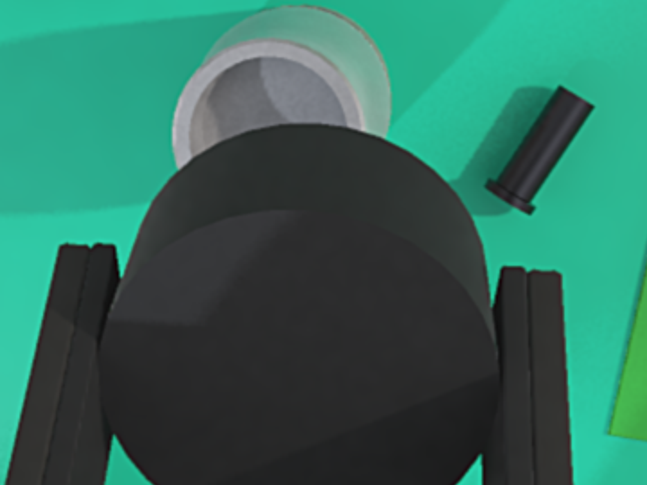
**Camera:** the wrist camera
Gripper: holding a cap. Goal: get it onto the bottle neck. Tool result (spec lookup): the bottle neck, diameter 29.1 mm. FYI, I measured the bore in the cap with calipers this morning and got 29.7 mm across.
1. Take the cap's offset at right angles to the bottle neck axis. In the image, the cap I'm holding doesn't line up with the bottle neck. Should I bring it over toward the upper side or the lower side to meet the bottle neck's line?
upper

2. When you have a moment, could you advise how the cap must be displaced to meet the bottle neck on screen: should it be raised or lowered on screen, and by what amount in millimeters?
Raised, 6.7 mm

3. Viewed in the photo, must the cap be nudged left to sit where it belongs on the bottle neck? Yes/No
Yes

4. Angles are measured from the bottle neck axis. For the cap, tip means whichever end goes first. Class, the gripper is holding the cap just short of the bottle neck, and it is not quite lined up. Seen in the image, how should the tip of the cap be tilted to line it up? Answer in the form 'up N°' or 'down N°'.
down 18°

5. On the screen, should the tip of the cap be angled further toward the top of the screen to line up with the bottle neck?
No

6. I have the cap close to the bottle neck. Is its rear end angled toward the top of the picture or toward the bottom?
Bottom
